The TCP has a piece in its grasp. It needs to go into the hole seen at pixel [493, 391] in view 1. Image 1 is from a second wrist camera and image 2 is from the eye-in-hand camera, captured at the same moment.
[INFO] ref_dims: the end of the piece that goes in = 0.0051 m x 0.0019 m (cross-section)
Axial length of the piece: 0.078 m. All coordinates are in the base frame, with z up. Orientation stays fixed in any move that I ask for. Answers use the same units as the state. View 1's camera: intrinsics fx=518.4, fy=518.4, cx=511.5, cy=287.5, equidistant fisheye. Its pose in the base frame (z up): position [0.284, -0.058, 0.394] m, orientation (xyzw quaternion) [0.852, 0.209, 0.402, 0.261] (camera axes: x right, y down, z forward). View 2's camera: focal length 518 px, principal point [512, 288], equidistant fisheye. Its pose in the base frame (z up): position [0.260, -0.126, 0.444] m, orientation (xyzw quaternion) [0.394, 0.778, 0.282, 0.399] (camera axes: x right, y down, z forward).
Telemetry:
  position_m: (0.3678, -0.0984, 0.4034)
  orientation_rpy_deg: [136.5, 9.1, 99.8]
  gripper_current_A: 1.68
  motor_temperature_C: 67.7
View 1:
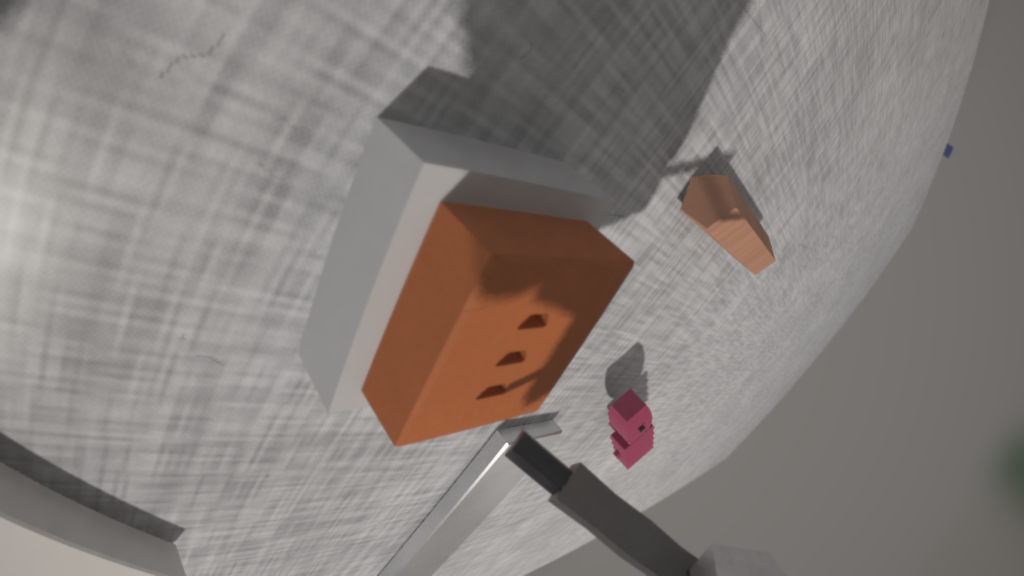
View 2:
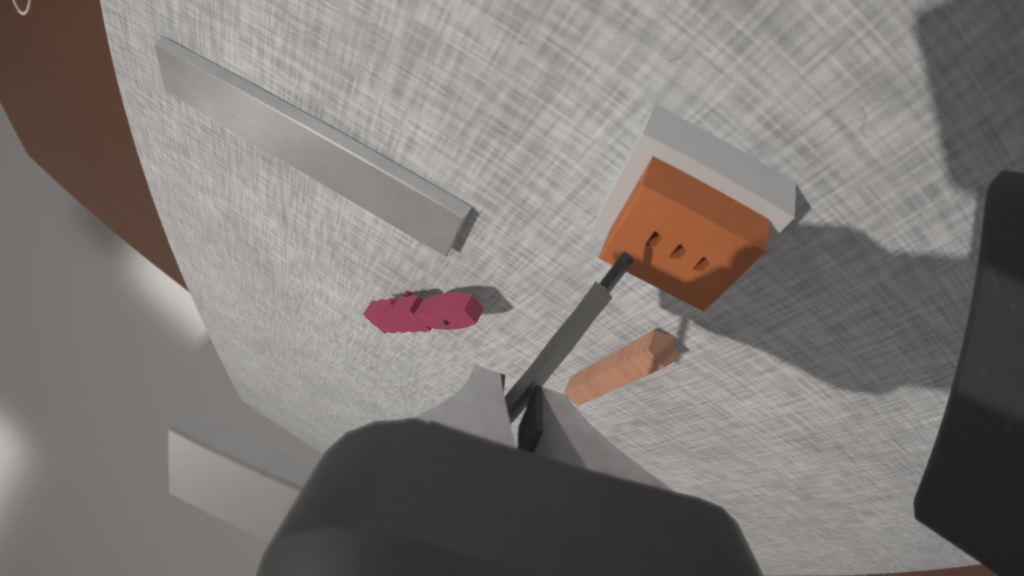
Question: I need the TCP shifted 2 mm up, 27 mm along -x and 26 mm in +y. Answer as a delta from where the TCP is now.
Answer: (-0.0270, 0.0260, 0.0020)

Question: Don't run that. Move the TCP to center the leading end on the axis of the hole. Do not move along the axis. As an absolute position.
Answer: (0.3655, -0.0949, 0.4034)
